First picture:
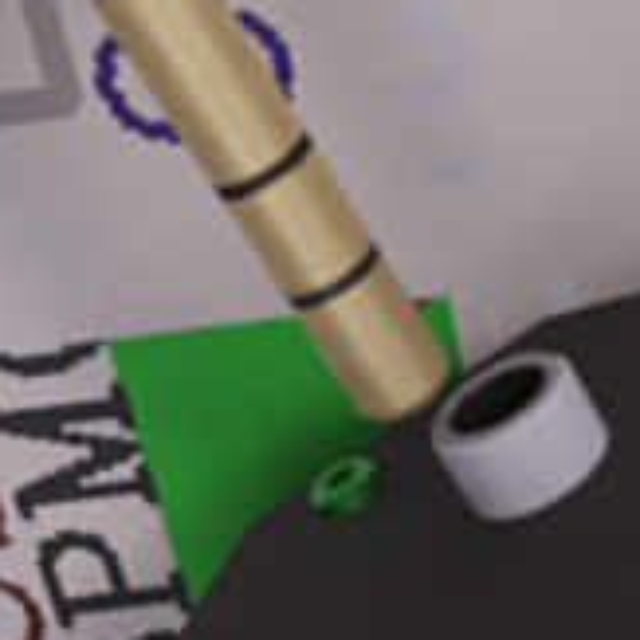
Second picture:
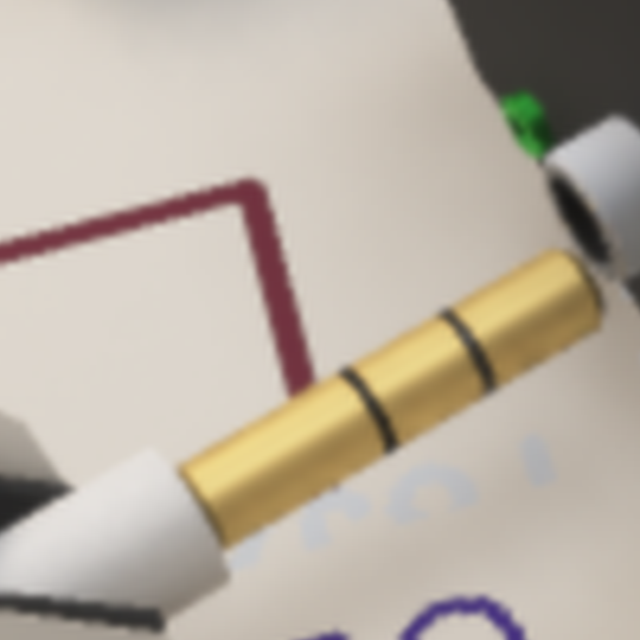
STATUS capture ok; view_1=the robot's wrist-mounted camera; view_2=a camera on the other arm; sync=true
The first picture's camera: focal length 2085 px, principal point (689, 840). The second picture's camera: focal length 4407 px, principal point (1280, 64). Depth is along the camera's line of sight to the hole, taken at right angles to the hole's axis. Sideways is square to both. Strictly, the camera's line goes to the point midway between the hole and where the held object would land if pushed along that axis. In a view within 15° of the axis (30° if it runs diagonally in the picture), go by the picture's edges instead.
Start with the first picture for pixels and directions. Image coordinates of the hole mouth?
(497, 399)

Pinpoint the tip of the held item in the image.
(411, 397)

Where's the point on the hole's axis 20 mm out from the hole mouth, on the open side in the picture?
(326, 119)

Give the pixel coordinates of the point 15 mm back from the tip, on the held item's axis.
(280, 191)

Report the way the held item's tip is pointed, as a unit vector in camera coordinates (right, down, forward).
[0.43, 0.67, 0.60]

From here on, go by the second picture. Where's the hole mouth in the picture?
(580, 221)

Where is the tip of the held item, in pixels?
(586, 281)

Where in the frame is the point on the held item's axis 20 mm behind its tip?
(325, 435)

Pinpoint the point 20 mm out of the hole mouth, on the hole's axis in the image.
(321, 370)

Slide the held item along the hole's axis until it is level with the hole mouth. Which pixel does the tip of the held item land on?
(618, 263)

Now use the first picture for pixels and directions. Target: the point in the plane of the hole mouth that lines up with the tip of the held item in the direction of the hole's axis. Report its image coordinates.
(432, 430)
